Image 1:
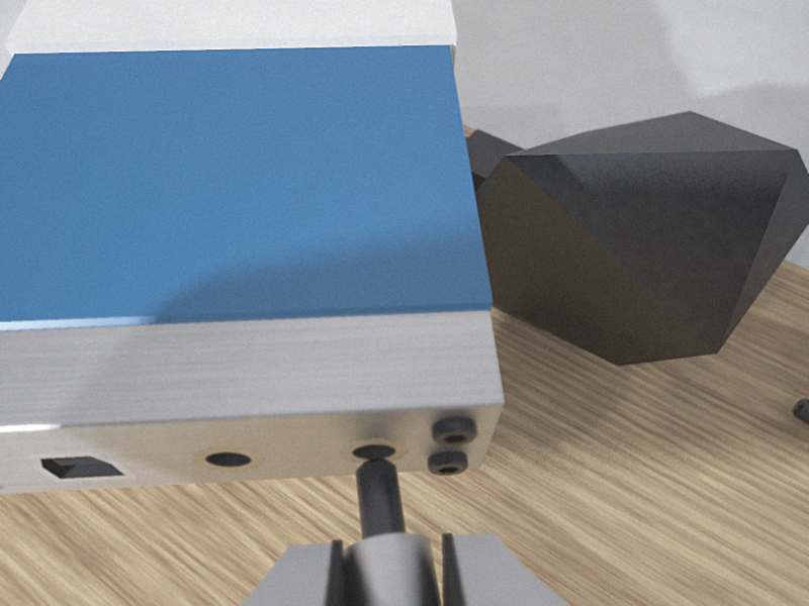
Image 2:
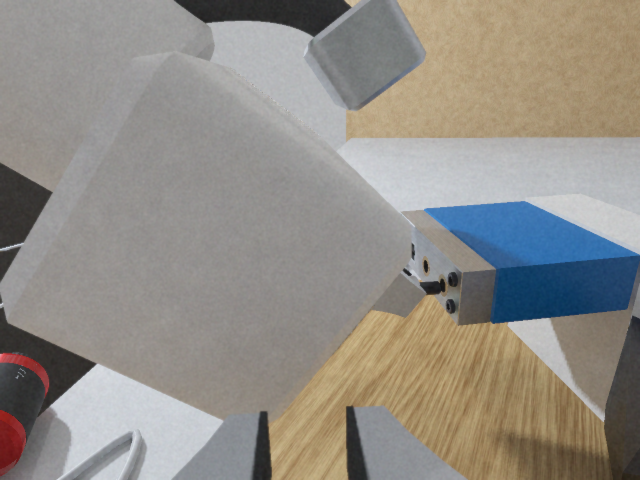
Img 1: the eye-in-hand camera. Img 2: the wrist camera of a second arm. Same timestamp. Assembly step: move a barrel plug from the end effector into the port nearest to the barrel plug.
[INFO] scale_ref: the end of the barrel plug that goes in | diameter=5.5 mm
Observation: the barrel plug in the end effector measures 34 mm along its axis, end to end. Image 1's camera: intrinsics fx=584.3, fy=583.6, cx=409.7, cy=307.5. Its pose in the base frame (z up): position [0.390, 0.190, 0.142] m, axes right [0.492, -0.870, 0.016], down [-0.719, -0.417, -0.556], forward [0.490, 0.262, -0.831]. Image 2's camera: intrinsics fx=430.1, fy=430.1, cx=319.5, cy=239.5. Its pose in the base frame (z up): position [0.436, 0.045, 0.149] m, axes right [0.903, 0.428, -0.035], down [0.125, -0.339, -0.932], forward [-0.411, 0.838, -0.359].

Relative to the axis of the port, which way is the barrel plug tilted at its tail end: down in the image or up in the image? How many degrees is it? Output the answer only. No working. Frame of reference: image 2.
Up, 2°

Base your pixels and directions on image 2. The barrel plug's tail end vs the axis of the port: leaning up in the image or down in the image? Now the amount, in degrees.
Up, 2°

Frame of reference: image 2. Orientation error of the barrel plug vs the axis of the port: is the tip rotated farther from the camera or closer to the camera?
Farther

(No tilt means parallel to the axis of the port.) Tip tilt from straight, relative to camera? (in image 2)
7° away from the camera.

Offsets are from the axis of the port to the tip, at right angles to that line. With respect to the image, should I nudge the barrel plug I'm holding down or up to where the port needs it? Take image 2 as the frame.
up

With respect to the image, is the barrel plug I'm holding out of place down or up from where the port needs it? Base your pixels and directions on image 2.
down

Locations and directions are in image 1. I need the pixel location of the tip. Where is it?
[375, 464]

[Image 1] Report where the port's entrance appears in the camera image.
[374, 451]

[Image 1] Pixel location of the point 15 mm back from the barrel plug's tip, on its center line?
[390, 584]

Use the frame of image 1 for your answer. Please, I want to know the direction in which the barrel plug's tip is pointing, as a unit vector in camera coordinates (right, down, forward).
[-0.16, -0.77, 0.62]

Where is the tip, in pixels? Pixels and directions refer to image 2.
[439, 287]

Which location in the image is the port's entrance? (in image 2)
[442, 285]

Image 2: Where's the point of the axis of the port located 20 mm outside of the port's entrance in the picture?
[395, 290]

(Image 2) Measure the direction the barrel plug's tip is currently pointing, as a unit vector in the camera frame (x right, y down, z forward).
[0.97, -0.03, 0.23]

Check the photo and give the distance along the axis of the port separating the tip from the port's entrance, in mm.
1.5 mm

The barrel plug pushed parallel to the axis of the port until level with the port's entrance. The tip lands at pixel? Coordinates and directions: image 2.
[442, 287]

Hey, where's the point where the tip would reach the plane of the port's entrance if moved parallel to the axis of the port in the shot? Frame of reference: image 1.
[374, 454]

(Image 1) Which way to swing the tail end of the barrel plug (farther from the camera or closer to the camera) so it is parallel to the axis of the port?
Farther

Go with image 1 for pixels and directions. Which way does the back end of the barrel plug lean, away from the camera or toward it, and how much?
Toward the camera, 5 degrees.
